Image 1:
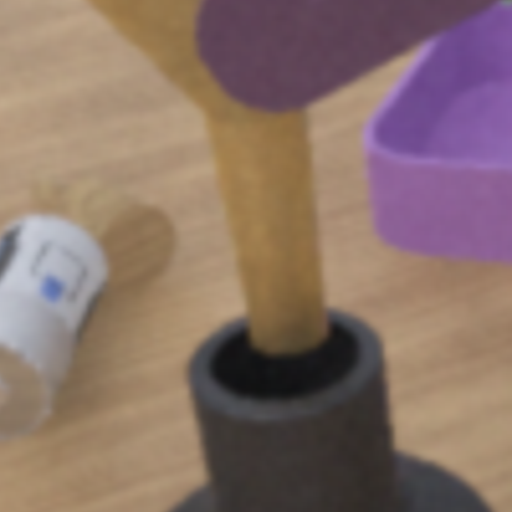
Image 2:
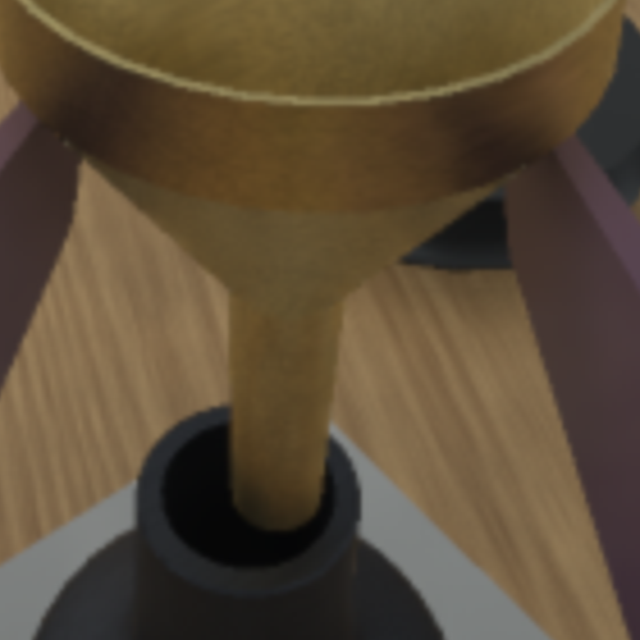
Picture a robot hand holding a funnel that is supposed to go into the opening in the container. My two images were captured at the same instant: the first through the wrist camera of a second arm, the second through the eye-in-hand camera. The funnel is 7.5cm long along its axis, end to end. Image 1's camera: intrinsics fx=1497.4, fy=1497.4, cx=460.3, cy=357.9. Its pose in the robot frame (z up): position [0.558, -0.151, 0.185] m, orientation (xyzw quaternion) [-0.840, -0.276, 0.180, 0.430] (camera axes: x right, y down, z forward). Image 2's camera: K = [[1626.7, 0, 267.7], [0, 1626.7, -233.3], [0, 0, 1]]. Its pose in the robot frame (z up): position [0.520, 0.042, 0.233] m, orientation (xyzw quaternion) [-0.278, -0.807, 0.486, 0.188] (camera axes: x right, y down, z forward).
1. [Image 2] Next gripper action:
Shift the funnel 3.0 mm to the left. Then guide it straight in.
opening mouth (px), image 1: x=285, y=356
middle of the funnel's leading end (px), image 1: x=290, y=332
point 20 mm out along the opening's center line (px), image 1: x=262, y=214
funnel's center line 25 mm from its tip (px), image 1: x=261, y=151
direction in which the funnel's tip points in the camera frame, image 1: [0.07, 0.82, 0.57]
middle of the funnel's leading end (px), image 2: x=276, y=491
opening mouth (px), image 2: x=248, y=491
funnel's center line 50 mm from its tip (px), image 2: x=295, y=123
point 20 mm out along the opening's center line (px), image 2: x=253, y=357
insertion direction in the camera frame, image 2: [-0.03, 0.89, 0.46]
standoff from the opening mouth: 1.5 mm
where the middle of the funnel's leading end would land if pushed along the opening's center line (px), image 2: x=275, y=501
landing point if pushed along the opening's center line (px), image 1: x=291, y=342
